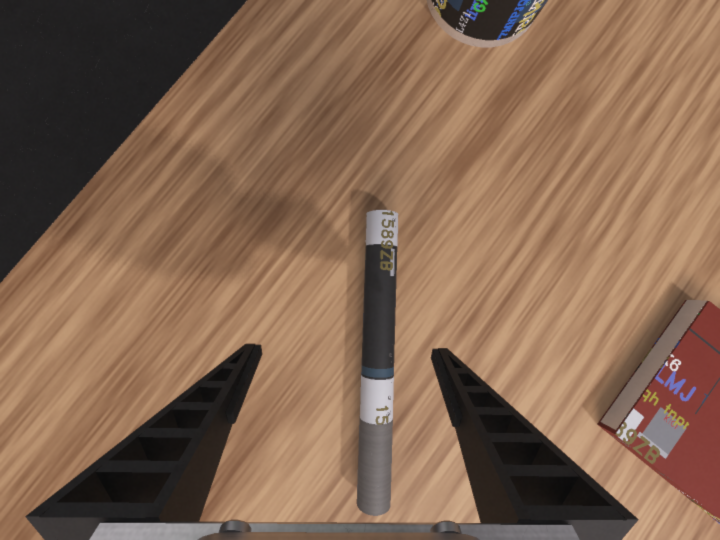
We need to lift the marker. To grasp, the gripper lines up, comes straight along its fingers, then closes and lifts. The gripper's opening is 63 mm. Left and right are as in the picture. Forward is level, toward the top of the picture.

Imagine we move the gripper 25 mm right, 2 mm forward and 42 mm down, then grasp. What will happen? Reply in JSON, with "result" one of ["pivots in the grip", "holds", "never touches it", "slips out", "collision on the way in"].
{"result": "holds"}

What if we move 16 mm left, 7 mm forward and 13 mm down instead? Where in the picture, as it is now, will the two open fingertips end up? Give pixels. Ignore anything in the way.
(232, 325) and (383, 329)

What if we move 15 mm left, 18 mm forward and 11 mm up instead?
(207, 301) and (394, 306)

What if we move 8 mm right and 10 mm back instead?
(282, 375) and (451, 379)

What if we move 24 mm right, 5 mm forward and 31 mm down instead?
(332, 325) and (463, 328)

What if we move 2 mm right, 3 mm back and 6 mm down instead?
(271, 352) and (431, 355)

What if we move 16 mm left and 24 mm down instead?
(242, 338) and (383, 342)

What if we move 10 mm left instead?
(234, 349) and (404, 352)
